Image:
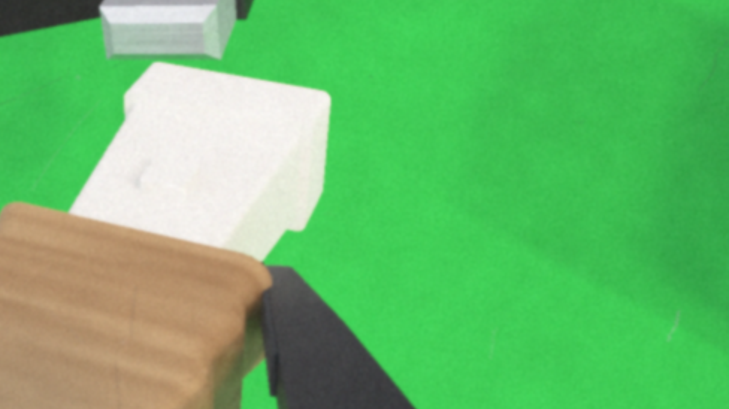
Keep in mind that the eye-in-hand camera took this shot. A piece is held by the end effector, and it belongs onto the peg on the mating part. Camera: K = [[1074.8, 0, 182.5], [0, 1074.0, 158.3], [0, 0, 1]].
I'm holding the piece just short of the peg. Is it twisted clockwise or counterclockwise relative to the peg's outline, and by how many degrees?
Clockwise, 5.7 degrees.
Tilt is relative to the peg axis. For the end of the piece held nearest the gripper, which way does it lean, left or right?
left
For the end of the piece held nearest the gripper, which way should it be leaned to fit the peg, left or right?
right
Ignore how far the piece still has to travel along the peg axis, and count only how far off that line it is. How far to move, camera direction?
1.4 mm toward the camera.
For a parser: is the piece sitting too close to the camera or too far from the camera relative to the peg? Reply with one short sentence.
It is too far from the camera.
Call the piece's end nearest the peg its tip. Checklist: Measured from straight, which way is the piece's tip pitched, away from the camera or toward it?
The tip is pitched 4.0° toward the camera.
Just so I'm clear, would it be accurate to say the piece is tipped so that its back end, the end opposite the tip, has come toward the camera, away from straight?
No
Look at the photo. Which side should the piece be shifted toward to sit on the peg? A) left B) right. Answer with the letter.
A
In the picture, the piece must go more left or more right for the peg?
More left
